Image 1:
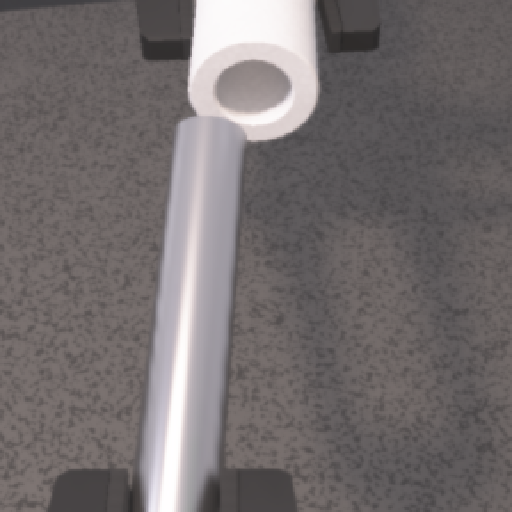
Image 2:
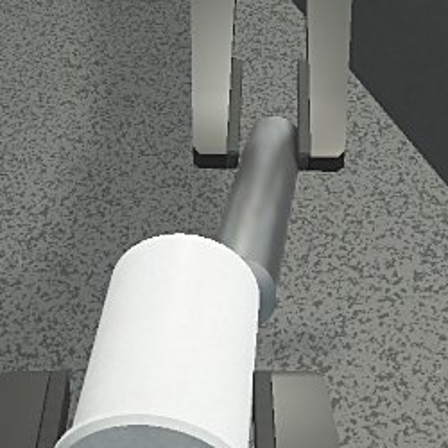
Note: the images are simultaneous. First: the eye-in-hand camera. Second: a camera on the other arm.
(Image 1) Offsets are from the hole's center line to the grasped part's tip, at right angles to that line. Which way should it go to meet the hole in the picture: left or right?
Right

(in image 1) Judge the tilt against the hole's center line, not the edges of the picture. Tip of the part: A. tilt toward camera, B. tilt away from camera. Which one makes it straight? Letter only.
B

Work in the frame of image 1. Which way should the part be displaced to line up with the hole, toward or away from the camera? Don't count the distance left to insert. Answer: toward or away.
toward

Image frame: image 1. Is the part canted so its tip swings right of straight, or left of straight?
Right

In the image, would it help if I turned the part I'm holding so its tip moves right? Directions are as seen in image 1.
No
